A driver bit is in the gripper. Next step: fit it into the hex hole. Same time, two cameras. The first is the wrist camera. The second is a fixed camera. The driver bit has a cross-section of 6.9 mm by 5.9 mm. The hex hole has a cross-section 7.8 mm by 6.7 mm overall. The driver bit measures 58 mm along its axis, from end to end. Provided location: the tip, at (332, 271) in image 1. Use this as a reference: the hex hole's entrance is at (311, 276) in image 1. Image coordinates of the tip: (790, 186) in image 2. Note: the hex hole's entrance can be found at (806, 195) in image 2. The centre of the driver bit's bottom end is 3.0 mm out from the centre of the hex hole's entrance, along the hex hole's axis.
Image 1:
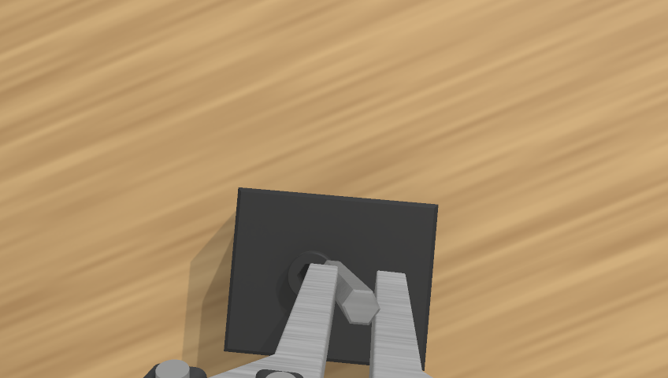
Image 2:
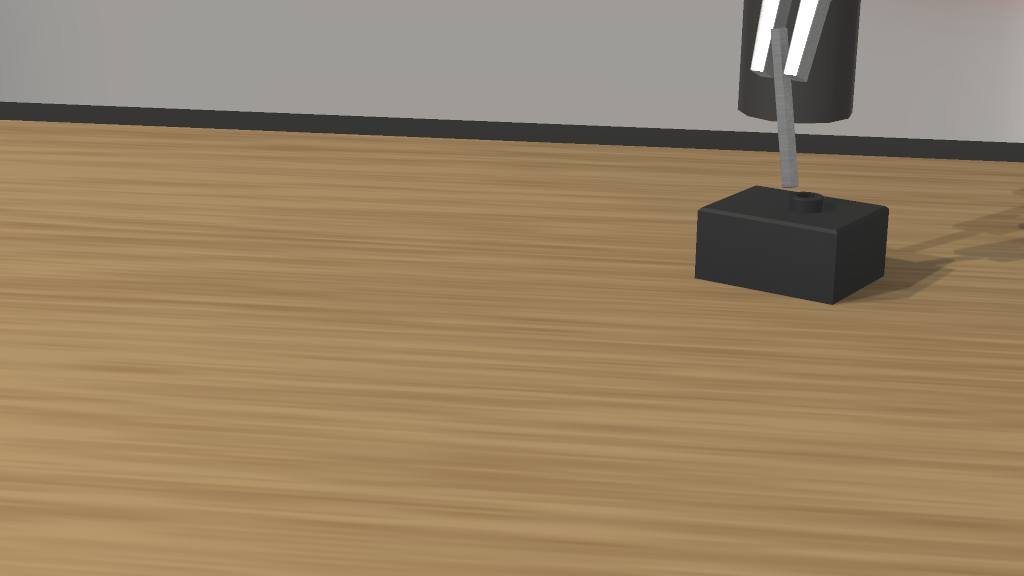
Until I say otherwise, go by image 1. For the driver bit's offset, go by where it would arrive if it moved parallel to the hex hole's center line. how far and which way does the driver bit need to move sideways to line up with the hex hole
5.8 mm left

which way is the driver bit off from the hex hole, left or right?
right

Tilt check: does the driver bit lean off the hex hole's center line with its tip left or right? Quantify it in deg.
8° left

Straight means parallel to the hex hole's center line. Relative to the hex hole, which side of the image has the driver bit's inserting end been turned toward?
Left

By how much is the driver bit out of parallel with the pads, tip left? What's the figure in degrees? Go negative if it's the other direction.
+8

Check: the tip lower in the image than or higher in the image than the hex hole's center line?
Higher

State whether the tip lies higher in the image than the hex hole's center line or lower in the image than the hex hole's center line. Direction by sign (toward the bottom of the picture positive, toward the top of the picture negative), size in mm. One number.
-1.6
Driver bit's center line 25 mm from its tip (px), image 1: (341, 283)
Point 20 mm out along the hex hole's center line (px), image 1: (303, 286)
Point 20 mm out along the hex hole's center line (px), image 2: (809, 142)
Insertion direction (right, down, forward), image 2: [-0.01, 0.96, 0.29]
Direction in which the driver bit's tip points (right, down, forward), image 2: [0.11, 0.97, 0.22]
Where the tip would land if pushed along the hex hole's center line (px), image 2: (789, 194)
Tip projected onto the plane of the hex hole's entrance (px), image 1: (332, 270)

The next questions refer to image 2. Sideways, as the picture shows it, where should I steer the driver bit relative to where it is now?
Further right

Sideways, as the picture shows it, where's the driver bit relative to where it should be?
Too far left
